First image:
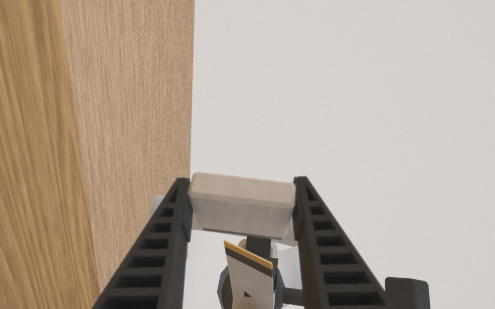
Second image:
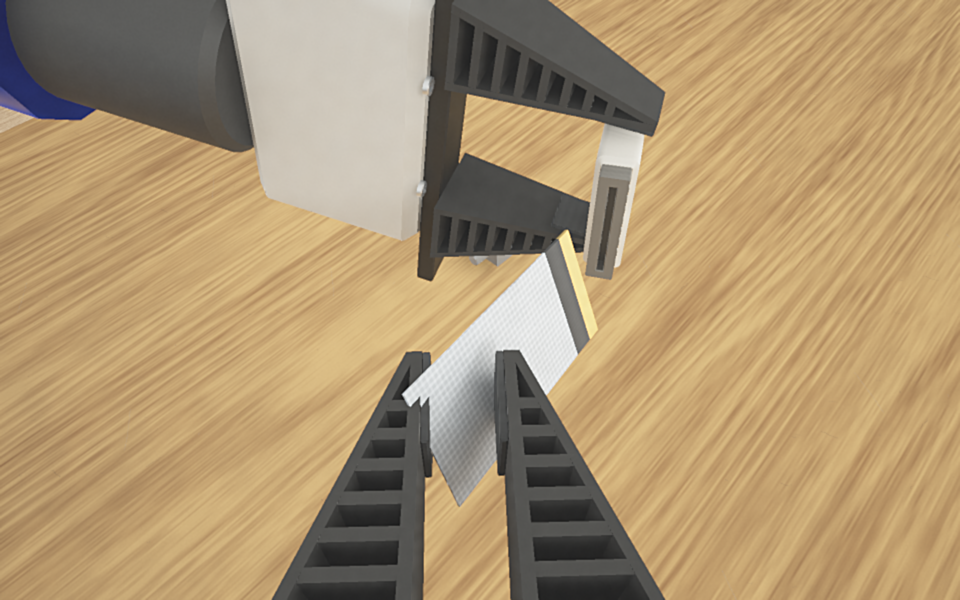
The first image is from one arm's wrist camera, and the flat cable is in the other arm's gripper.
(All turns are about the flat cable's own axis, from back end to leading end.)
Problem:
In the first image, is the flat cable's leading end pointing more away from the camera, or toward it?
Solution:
Toward
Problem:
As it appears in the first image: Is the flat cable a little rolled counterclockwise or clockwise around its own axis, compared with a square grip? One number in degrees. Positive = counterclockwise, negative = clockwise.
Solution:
-24
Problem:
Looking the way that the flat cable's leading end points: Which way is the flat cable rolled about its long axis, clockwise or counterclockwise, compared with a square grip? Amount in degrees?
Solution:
Counterclockwise, 24°
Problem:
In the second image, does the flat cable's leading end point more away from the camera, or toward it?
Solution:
Away
